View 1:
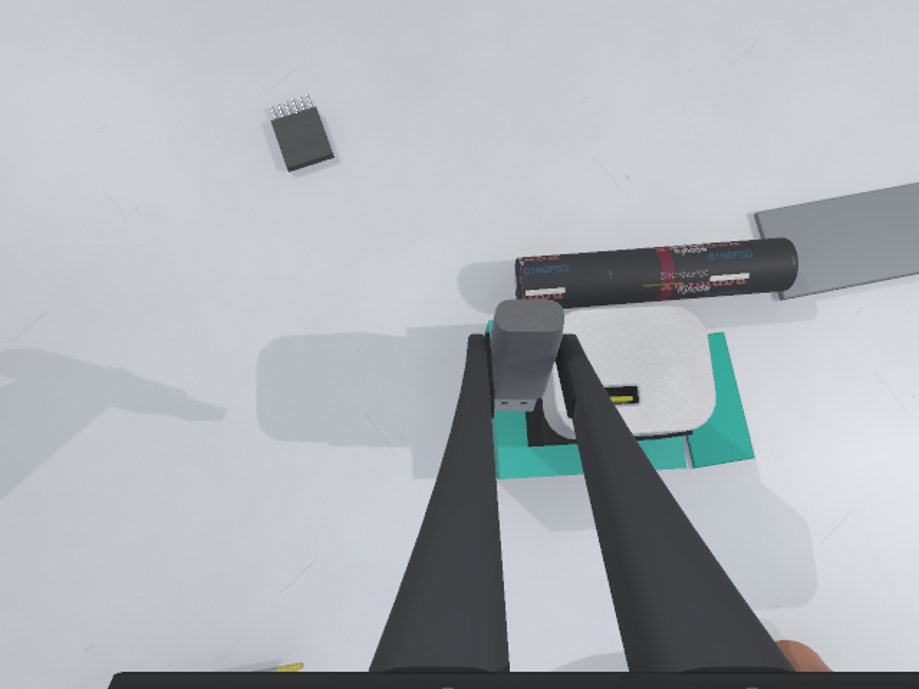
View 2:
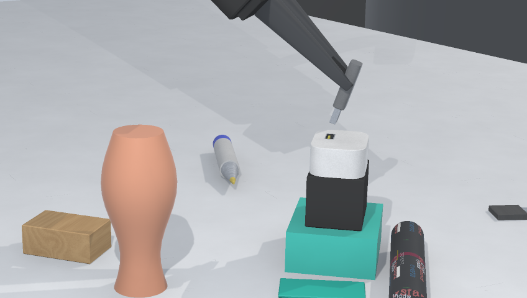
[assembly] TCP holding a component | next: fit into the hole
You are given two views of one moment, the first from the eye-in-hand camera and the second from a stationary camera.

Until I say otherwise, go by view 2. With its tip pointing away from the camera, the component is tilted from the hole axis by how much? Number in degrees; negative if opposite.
1.3
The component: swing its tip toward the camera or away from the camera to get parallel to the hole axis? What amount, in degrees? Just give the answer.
toward, 1.3°
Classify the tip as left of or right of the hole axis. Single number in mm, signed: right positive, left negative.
1.8
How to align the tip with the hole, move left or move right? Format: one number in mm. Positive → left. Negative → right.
1.8
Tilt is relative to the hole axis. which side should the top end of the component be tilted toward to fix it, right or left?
left
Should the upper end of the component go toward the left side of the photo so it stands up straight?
Yes
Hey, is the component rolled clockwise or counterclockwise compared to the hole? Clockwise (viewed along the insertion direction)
clockwise
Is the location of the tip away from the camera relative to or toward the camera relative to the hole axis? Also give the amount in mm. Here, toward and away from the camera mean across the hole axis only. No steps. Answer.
away, 30.9 mm
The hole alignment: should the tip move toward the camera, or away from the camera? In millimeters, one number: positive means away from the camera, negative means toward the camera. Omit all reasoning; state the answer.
-30.9
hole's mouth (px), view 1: [616, 395]
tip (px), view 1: [511, 404]
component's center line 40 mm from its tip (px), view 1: [526, 331]
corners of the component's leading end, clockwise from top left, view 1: [490, 396], [532, 396], [533, 411], [491, 411]
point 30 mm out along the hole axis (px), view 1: [653, 381]
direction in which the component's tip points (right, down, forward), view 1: [0.00, 0.48, 0.88]
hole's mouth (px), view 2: [330, 136]
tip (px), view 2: [333, 121]
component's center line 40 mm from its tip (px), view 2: [353, 71]
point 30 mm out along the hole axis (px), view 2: [331, 94]
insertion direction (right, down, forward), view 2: [-0.02, 0.96, 0.29]
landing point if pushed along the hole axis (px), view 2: [333, 124]
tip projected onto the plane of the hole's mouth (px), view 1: [510, 404]
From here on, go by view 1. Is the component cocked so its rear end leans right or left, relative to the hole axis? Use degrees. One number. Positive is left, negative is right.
1.4
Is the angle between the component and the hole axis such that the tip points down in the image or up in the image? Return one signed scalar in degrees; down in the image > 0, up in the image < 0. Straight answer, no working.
18.2
